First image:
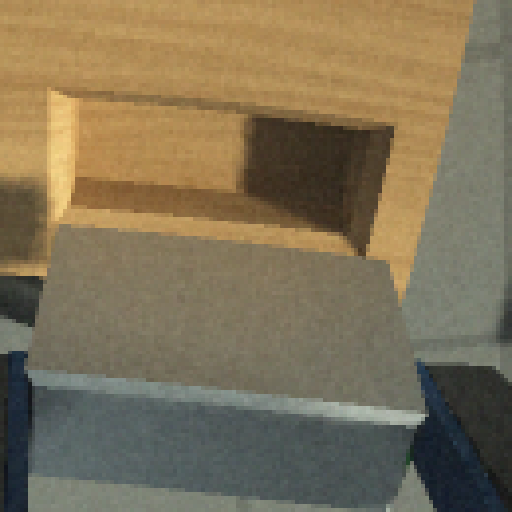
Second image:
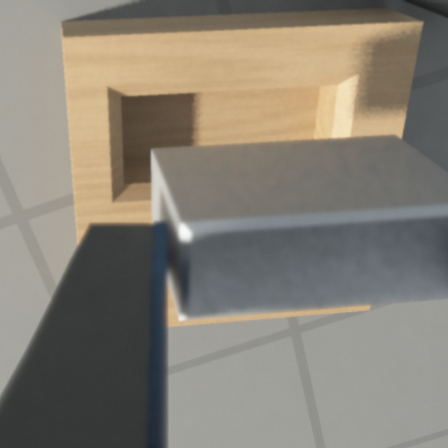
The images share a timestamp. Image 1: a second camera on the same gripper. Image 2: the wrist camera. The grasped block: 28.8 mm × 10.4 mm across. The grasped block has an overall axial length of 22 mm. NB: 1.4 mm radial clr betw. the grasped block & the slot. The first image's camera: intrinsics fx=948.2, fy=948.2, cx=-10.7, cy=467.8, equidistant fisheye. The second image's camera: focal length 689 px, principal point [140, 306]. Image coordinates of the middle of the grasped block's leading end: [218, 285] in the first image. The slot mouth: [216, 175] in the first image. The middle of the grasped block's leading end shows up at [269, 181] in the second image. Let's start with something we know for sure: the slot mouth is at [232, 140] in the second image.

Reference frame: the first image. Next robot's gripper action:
Shift the grasped block 1.2 mm closer to the camera. Then slide it straight in.
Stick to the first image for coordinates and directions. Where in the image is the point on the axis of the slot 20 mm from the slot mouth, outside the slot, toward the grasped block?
[220, 278]
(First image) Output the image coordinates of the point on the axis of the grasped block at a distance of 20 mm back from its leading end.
[220, 437]
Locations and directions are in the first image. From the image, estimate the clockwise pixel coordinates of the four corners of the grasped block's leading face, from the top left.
[68, 228], [376, 262], [355, 341], [65, 310]
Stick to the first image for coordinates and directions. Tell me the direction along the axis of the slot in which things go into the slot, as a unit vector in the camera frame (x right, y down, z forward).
[0.18, -0.70, 0.69]
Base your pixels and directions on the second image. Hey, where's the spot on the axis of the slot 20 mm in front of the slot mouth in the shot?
[270, 193]
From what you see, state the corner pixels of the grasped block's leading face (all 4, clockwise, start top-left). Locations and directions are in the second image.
[157, 152], [384, 139], [373, 208], [157, 222]
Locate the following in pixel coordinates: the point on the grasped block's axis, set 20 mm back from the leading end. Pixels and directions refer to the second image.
[327, 258]
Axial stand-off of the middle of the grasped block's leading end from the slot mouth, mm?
19.2 mm
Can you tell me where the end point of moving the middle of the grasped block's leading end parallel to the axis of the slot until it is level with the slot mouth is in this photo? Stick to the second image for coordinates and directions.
[232, 132]
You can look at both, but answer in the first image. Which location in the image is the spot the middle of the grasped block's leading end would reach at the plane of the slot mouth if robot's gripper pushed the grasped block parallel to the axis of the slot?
[215, 185]
